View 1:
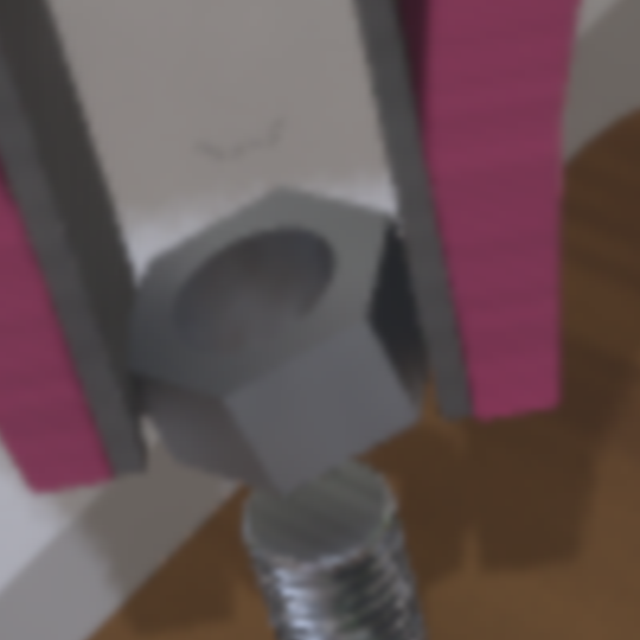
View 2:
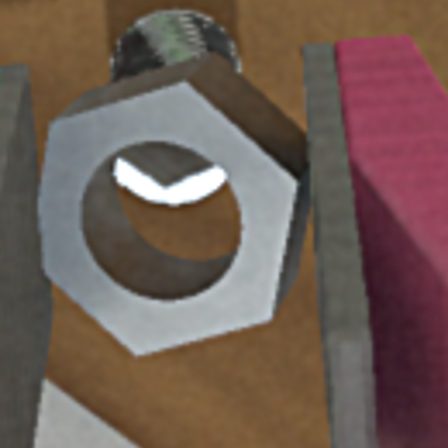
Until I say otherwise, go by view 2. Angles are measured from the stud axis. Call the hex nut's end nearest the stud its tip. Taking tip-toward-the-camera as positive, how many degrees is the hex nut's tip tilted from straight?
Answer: -3 degrees
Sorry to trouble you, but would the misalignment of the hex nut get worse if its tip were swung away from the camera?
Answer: Yes
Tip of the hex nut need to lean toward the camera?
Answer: Yes
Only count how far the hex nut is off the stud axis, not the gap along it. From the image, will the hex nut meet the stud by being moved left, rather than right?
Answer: Yes
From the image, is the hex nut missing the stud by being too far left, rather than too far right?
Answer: No
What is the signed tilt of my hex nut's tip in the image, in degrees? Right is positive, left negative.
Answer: 13°
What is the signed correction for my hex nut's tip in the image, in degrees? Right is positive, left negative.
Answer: -13°
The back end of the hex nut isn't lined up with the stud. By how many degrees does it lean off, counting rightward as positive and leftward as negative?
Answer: -13°
